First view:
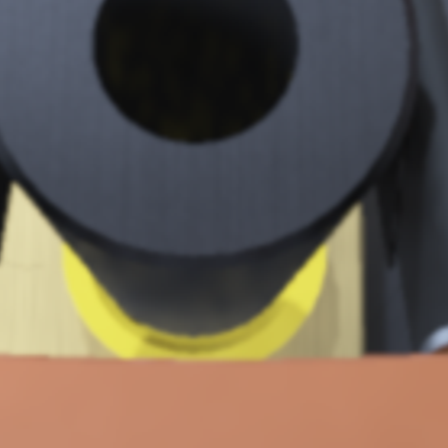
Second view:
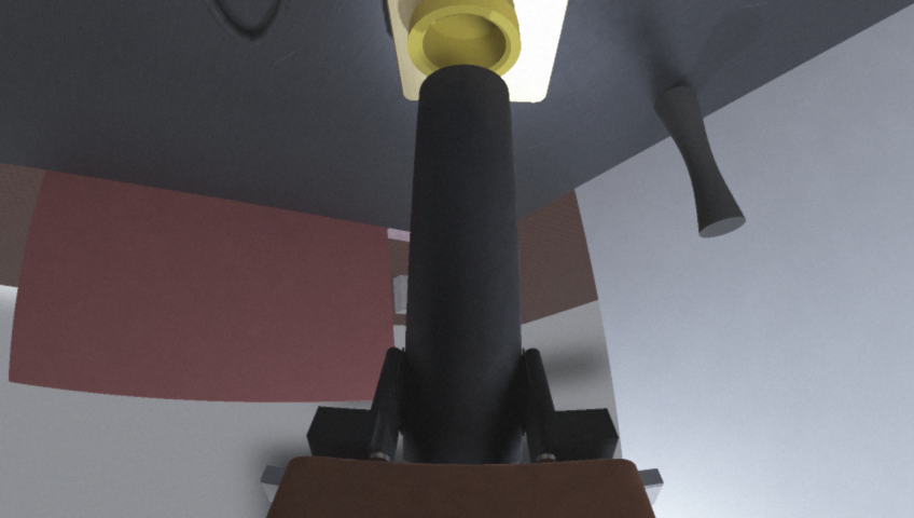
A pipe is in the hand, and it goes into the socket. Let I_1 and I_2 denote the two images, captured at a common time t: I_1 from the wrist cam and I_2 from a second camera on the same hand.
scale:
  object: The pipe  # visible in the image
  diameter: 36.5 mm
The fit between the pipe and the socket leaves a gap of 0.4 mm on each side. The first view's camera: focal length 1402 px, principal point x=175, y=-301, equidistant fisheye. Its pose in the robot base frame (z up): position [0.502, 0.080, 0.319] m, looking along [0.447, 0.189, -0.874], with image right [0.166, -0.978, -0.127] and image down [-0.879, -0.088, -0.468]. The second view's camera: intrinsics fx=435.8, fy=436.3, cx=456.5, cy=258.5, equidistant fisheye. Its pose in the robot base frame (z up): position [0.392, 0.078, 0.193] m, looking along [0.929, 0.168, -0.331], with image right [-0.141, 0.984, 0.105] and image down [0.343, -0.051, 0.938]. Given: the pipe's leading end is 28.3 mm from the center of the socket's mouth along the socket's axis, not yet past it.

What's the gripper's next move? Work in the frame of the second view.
It's lined up and straight, so guide it straight in.
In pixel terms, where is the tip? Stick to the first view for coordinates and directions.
x=194, y=234
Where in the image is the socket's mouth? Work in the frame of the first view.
x=194, y=248
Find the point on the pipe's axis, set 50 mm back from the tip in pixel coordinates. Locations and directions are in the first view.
x=194, y=193
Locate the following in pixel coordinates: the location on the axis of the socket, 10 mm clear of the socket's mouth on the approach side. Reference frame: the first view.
x=194, y=243
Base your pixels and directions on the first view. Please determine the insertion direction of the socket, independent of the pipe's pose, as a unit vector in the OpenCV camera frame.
[0.01, 0.47, 0.88]
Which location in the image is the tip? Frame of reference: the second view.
x=464, y=95
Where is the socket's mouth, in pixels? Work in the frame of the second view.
x=464, y=48
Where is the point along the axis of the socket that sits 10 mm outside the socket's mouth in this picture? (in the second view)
x=464, y=64
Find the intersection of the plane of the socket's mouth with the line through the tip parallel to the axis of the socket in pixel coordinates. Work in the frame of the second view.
x=464, y=48
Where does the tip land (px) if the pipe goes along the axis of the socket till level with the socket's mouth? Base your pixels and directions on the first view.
x=194, y=249
